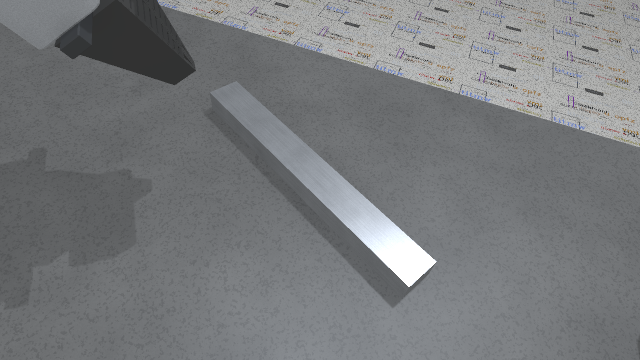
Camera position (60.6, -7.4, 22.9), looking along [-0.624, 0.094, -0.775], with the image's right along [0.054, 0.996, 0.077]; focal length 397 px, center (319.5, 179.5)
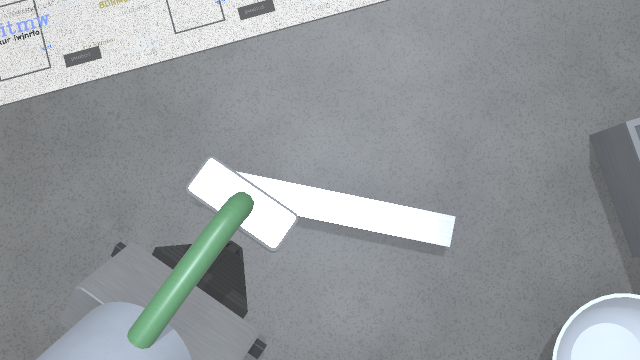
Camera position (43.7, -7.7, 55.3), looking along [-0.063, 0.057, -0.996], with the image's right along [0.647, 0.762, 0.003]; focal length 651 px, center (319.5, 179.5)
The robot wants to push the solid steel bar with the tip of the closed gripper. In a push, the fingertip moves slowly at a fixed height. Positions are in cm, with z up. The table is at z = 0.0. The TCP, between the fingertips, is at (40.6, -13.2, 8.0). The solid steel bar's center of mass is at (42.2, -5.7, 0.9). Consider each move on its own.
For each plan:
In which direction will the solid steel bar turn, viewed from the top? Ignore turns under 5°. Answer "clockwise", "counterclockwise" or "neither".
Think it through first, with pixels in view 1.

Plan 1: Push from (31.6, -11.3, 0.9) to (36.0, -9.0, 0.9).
Center of mass: (306, 172)
Path: (239, 79) to (263, 114)
The line of the push goes through the center of mass.
That leaves almost no lever to turn it.
Answer: neither

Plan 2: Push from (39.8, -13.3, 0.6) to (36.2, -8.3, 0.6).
Center of mass: (306, 172)
Path: (203, 150) to (271, 118)
Looking along the push, its line passes 6.4 cm left of the center of mass.
Pushing on the left turns it clockwise.
Answer: clockwise

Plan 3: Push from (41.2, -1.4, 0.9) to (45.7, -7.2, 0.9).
Center of mass: (306, 172)
Path: (362, 162) to (284, 213)
Looking along the push, its line passes 1.9 cm left of the center of mass.
Pushing on the left turns it clockwise.
Answer: clockwise

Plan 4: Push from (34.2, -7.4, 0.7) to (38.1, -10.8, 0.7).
Center of mass: (306, 172)
Path: (282, 101) to (239, 133)
Looking along the push, its line passes 6.5 cm right of the center of mass.
Pushing on the right turns it counterclockwise.
Answer: counterclockwise

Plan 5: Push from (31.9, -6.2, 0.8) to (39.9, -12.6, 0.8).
Center of mass: (306, 172)
Path: (296, 84) to (212, 149)
Looking along the push, its line passes 6.8 cm right of the center of mass.
Pushing on the right turns it counterclockwise.
Answer: counterclockwise

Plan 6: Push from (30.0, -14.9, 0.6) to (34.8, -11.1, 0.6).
Center of mass: (306, 172)
Path: (199, 69) to (237, 106)
Looking along the push, its line passes 0.3 cm left of the center of mass.
That leaves almost no lever to turn it.
Answer: neither

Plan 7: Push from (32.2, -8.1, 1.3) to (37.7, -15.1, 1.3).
Center of mass: (306, 172)
Path: (274, 80) to (181, 122)
Looking along the push, its line passes 9.3 cm right of the center of mass.
Pushing on the right turns it counterclockwise.
Answer: counterclockwise

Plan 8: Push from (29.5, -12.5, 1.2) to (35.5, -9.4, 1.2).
Center of mass: (306, 172)
Path: (226, 61) to (258, 106)
Looking along the push, its line passes 0.1 cm right of the center of mass.
That leaves almost no lever to turn it.
Answer: neither
